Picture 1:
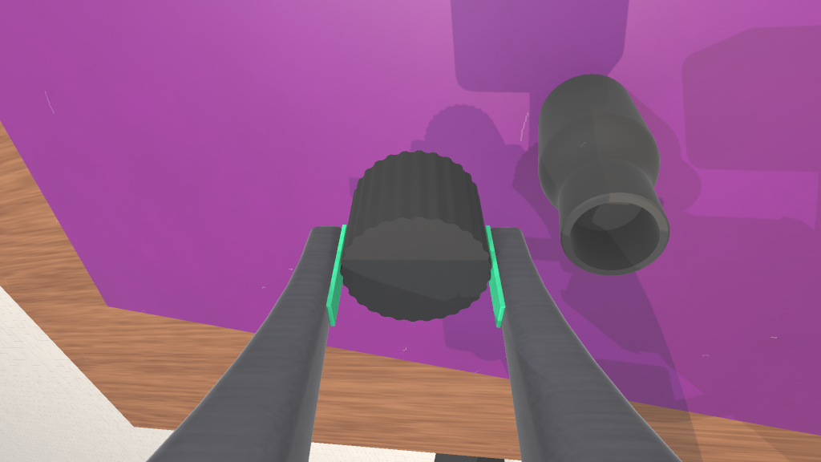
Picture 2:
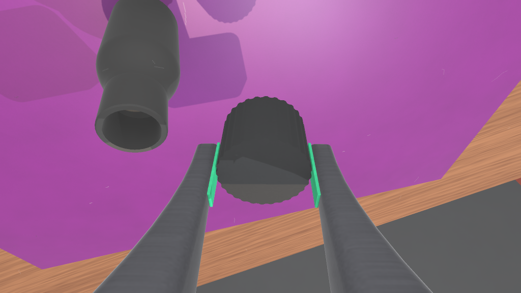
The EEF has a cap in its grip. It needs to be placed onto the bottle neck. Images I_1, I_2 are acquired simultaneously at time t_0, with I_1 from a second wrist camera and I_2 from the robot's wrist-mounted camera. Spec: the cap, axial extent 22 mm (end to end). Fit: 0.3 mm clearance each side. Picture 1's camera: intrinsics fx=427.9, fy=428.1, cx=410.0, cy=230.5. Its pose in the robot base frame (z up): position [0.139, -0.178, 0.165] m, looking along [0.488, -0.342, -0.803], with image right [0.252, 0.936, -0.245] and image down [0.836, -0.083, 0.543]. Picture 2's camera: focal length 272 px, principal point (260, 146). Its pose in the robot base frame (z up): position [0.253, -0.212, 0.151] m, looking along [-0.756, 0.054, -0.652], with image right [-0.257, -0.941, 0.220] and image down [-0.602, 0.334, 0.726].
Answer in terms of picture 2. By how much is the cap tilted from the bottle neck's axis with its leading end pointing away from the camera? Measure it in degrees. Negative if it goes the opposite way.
6
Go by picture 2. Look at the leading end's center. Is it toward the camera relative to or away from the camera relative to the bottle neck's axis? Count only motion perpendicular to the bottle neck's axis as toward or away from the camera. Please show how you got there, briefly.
Picture 2: leading end at (264, 130), bottle neck at (132, 131)
Picture 1: leading end at (416, 205), bottle neck at (613, 237)
Let g be the gap along the axis, d the offset away from picture 2's camera, and s the offset to the right in picture 2
s ≈ 44.1 mm
In picture 2 it looks -5.9 mm out along the axis: 0.69 g + 0.68 d - 0.23 s = -5.9
In picture 1 it looks -15.6 mm out along the axis: 0.57 g - 0.72 d - 0.4 s = -15.6
Solving: g = 5.0 mm, d = 1.1 mm
Answer: Away
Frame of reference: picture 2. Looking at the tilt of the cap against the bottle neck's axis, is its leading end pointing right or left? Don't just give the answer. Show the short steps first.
Leading end at (264, 130)
20 mm back along its center line: (263, 171)
If it were straight, that would be at (278, 175)
The difference has a component of 15.2 px left
At about 3.17 px/mm, that's 15.2 / 3.17 = 4.8 mm
Its rear end leans asin(4.8 / 20) = 14° that way, so its leading end points right
Answer: Right
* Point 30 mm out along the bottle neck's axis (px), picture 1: (637, 338)
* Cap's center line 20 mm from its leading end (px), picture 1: (415, 269)
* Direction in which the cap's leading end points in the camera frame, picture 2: [0.01, -0.66, 0.75]
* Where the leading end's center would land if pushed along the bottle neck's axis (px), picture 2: (260, 121)
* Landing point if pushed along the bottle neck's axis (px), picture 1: (421, 195)
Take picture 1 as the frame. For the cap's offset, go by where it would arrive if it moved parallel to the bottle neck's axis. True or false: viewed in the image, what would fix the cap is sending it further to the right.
True
